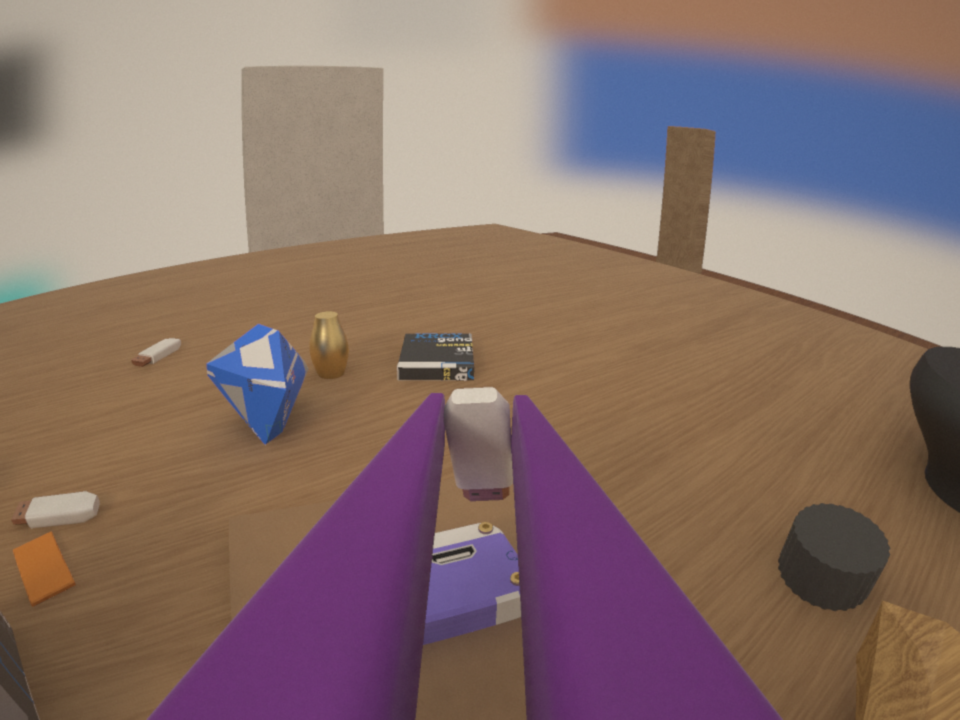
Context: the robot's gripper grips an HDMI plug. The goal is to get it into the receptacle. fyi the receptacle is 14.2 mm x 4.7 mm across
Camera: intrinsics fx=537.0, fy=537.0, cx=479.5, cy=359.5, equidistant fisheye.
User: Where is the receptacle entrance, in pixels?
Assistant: [453, 555]

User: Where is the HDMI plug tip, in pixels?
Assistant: [486, 495]

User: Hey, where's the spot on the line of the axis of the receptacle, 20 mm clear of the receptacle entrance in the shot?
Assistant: [453, 507]

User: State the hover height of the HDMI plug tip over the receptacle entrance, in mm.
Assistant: 22.5 mm

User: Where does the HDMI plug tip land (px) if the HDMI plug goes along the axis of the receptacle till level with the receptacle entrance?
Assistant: [484, 548]

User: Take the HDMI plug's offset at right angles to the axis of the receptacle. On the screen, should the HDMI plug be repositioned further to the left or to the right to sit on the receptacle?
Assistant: It should be repositioned further to the left.

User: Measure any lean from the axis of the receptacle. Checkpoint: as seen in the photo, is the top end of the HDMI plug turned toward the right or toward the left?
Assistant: left

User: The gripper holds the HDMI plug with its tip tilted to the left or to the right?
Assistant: The tip is tilted to the right.

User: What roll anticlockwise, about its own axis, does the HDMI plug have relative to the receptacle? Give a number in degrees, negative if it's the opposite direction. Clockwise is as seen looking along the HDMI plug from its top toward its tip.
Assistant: -23

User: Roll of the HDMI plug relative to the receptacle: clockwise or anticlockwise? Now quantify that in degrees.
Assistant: Clockwise, 23°

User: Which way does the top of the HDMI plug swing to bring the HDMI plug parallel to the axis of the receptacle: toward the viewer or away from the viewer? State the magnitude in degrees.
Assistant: Away, 20°

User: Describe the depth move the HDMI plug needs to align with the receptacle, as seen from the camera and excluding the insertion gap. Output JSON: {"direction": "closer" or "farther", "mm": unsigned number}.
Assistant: {"direction": "closer", "mm": 3.5}

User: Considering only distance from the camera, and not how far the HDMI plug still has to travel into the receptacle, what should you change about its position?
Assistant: Move it closer to the camera
